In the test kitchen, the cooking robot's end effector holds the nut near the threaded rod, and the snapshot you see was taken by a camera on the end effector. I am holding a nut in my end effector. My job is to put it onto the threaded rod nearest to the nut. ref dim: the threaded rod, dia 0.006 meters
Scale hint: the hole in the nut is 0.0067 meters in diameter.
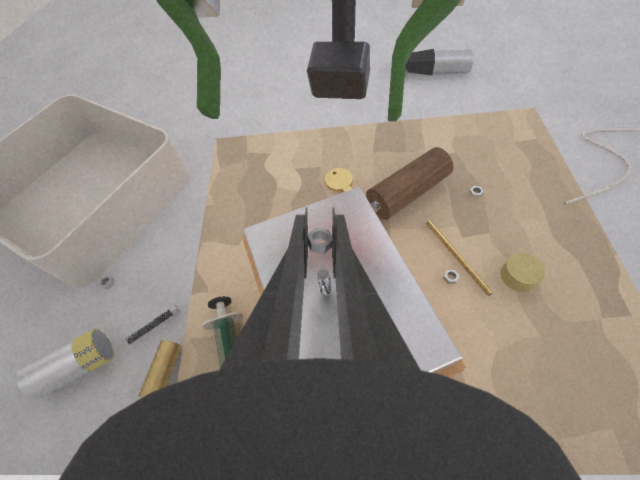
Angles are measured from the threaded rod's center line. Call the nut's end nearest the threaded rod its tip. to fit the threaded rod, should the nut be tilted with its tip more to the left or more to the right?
right
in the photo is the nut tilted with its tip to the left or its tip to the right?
left
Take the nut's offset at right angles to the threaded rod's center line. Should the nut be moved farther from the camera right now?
No
